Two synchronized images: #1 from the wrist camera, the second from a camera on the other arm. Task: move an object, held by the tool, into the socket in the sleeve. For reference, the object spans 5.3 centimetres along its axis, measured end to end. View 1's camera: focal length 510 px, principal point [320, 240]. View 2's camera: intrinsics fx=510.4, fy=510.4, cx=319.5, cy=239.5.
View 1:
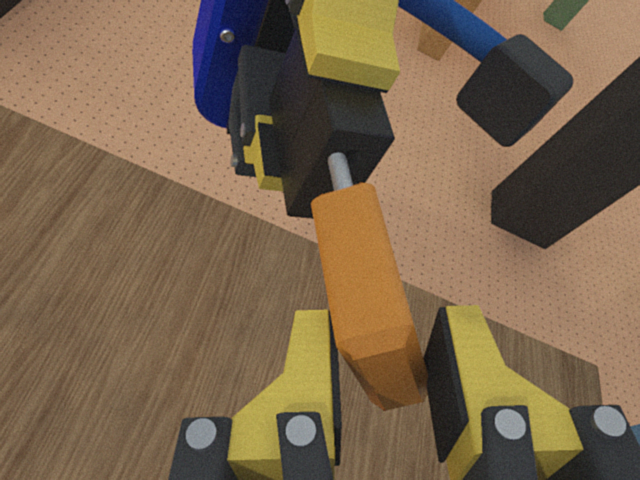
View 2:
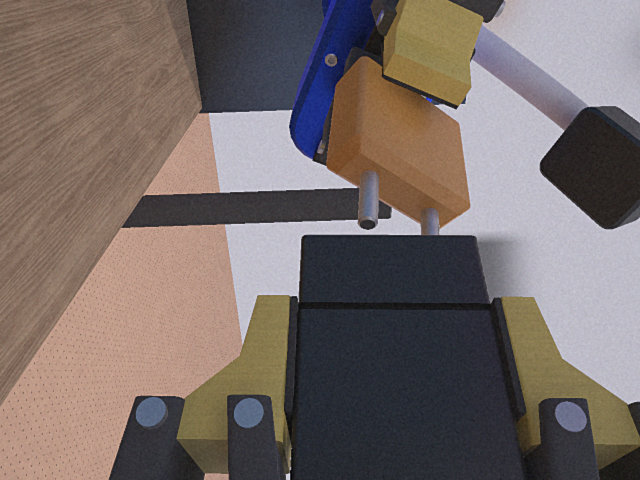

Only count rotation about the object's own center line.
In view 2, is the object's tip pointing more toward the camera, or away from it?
toward
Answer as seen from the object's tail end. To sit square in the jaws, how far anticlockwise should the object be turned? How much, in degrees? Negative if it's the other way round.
-14
